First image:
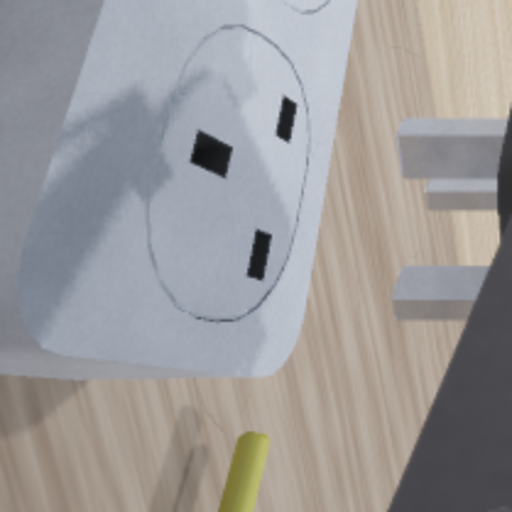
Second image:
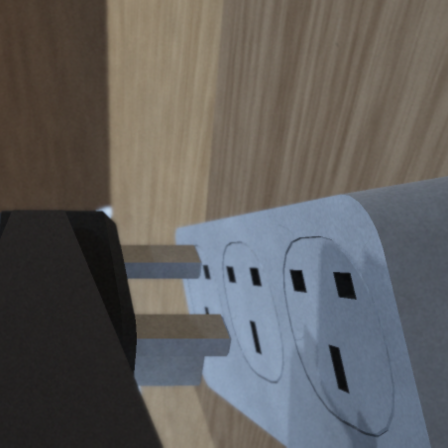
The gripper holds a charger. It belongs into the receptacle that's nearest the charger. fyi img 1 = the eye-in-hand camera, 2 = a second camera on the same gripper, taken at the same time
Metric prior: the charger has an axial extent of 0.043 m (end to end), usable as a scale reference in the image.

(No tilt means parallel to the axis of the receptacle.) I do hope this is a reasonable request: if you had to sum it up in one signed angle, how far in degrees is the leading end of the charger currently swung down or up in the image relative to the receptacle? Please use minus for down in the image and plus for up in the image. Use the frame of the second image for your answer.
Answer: -9.4°
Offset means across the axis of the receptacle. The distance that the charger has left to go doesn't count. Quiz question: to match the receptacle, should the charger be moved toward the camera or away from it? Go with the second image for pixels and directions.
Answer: Away from it
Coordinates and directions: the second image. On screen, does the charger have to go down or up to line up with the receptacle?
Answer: Down
